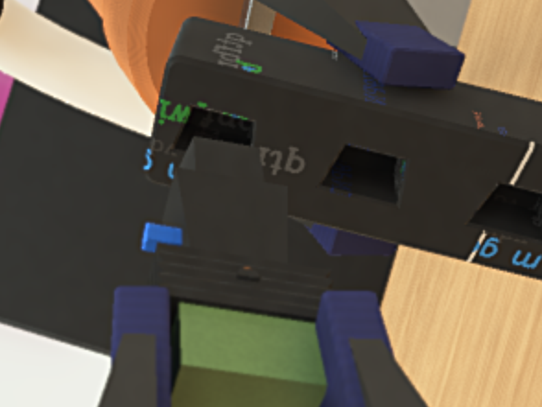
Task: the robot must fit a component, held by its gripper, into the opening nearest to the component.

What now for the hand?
Tilt the component's back end 10 deg to the left, pivoting on its tip. Move the component 2 mm to the left and 4 mm further from the camera. Then guide it straight in.
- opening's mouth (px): [217, 137]
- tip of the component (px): [219, 163]
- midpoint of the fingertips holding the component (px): [239, 332]
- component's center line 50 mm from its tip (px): [237, 327]
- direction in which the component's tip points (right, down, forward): [0.02, -0.68, 0.73]
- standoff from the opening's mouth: 18 mm
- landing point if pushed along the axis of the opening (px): [228, 123]
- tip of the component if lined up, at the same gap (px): [207, 177]
